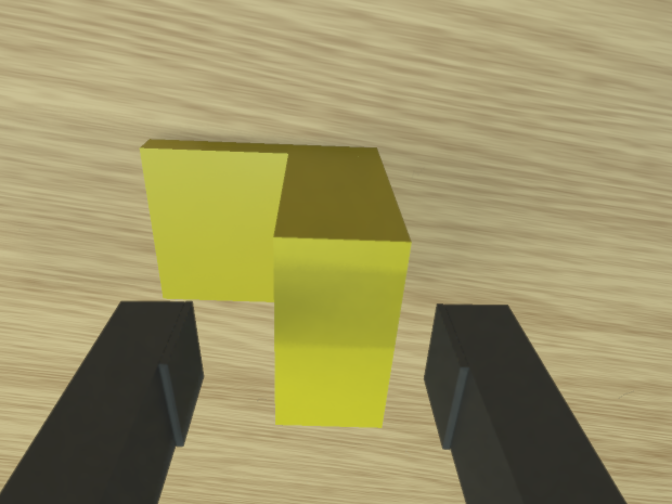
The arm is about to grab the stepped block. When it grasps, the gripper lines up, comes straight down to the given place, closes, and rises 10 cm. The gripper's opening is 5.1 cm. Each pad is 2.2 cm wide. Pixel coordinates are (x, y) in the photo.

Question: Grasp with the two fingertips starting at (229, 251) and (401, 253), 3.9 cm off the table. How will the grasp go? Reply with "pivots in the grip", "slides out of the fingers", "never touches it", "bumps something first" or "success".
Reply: success
